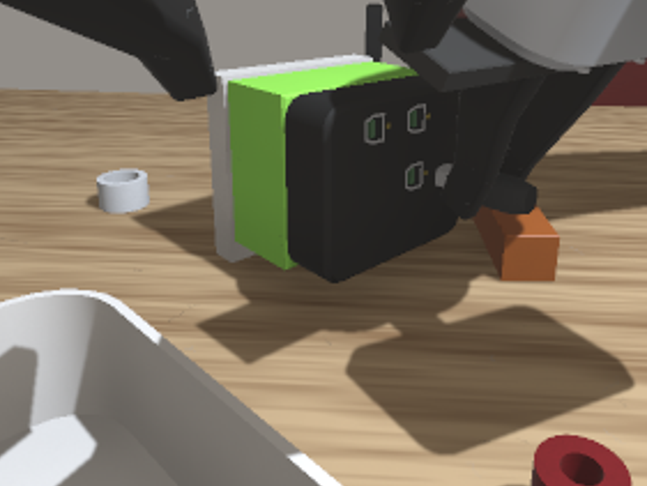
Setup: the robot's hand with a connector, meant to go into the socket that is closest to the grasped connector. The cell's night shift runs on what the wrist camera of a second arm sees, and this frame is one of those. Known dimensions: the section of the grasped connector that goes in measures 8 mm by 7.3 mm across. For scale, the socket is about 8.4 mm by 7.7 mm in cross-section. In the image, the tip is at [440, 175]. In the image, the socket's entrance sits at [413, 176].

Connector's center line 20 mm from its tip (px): [487, 188]
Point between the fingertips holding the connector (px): [476, 198]
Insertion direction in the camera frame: [-0.70, -0.23, 0.68]
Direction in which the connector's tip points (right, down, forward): [-0.76, -0.20, 0.62]
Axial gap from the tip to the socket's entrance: 11.1 mm
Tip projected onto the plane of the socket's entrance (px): [418, 168]
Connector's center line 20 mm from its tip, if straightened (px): [484, 189]

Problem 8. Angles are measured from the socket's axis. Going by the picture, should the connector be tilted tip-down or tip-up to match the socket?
tip-up

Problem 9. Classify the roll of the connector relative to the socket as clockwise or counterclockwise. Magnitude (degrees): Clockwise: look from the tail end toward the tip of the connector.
Can't tell exactly from this view: probably between 31 deg clockwise and 11 deg counterclockwise. I'd look again from closer, or from another side.

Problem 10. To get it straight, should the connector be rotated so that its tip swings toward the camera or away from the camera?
Away from the camera

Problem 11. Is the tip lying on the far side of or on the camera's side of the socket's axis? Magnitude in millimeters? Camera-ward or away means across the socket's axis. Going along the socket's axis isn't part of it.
0.9 mm to the far side
